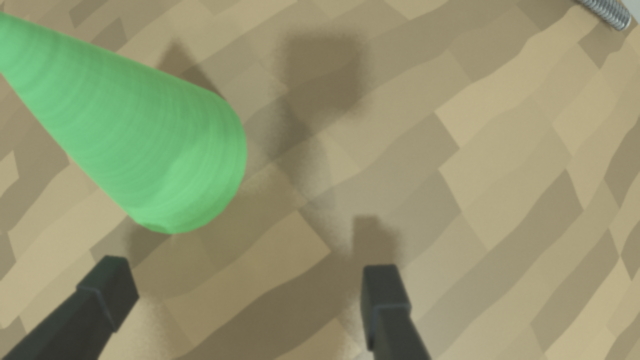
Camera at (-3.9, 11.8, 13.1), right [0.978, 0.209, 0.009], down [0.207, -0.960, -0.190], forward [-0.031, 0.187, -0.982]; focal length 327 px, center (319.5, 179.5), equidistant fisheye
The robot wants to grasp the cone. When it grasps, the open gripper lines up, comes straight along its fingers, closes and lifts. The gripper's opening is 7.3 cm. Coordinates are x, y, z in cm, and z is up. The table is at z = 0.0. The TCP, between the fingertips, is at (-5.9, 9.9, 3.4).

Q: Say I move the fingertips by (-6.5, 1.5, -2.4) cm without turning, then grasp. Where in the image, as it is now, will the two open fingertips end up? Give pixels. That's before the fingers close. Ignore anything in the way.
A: (62, 200) and (195, 203)

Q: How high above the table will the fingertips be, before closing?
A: 1.0 cm

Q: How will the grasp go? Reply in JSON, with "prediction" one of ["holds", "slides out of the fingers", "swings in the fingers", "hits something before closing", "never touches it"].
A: {"prediction": "hits something before closing"}

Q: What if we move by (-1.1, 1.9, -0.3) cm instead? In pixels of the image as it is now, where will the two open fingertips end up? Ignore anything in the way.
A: (126, 215) and (339, 218)

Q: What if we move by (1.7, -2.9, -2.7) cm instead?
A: (194, 351) and (377, 356)

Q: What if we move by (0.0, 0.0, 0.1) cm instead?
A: (132, 278) and (361, 288)
